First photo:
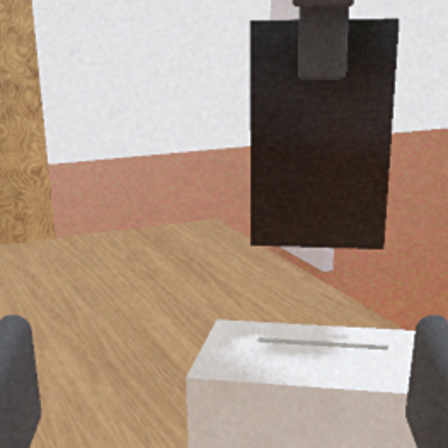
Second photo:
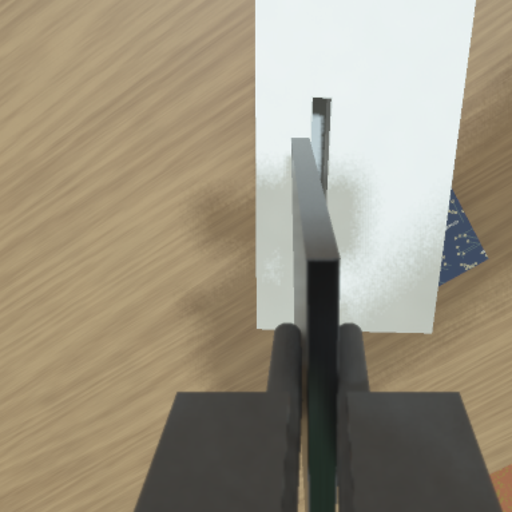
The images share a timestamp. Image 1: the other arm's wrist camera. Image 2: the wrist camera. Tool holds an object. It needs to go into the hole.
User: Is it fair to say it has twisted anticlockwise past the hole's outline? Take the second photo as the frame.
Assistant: Yes
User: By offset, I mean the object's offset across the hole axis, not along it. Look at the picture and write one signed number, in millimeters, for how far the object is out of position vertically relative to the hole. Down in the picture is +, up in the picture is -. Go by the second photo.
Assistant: +3.5 mm
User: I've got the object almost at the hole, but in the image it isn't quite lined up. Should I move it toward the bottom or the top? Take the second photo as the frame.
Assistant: top
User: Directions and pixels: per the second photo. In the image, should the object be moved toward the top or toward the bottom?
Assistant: Top
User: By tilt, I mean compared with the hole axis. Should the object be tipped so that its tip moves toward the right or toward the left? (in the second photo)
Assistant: Its tip should move toward the right.
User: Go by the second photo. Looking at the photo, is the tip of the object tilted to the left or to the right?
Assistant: To the left.
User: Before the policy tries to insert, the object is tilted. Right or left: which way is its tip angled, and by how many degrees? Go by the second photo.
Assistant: Left, 2 degrees
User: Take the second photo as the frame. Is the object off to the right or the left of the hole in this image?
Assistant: The left
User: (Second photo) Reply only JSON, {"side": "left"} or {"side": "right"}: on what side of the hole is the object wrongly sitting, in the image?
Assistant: {"side": "left"}
